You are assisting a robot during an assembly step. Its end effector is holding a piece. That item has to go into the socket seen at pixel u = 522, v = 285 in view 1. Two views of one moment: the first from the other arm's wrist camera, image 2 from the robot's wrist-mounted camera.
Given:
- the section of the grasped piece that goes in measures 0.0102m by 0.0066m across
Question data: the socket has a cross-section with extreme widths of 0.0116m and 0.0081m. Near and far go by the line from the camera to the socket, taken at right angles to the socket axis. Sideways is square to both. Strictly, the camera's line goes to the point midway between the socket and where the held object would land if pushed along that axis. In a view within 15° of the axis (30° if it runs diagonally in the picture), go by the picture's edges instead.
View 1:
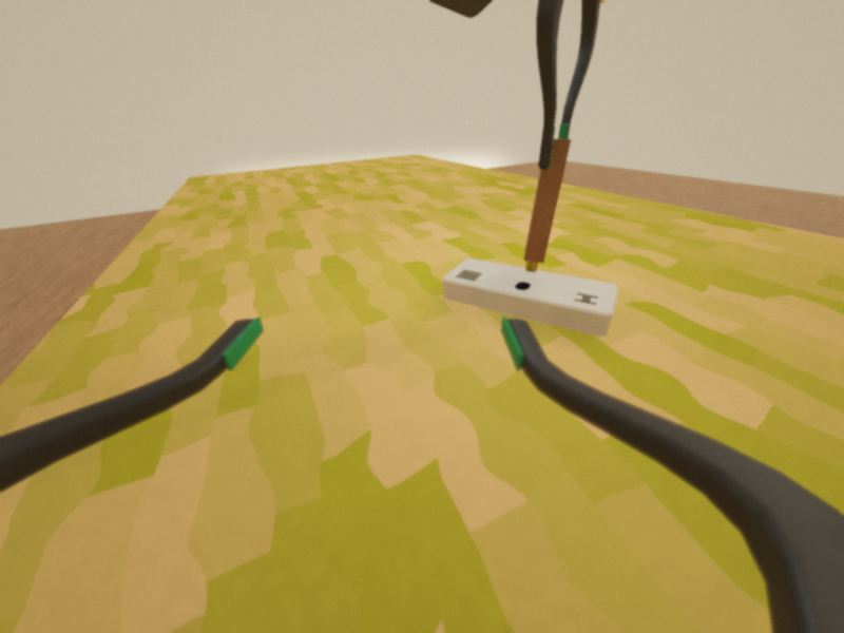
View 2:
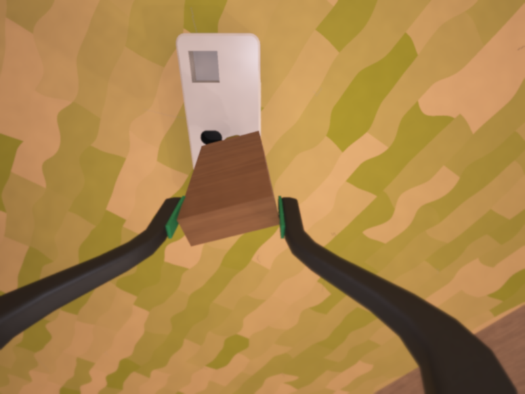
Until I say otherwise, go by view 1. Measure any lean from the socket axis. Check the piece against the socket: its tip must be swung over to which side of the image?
Right

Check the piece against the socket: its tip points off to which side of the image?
Left

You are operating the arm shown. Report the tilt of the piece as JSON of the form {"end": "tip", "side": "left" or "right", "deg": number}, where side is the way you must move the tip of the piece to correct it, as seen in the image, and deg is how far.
{"end": "tip", "side": "right", "deg": 3}

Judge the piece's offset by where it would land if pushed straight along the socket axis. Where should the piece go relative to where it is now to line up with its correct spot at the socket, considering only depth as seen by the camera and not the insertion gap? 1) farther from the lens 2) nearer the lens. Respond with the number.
2

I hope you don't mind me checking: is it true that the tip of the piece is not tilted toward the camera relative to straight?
No

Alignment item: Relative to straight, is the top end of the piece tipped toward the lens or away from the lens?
The top end is tipped 4° away from the lens.

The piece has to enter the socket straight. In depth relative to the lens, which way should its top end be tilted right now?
Toward the lens

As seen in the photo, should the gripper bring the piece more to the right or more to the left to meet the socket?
It should bring it more to the left.

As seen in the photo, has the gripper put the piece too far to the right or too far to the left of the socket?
It has put it too far to the right.

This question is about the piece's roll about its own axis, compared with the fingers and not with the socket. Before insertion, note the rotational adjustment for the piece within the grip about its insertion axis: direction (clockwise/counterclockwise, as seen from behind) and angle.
Clockwise, 14°

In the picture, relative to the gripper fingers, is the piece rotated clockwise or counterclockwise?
It's rotated counterclockwise.

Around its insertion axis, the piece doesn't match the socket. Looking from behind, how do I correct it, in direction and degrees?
Clockwise by 14°

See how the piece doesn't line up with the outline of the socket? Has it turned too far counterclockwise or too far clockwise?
counterclockwise

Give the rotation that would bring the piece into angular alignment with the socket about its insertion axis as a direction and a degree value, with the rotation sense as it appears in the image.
clockwise 14 deg
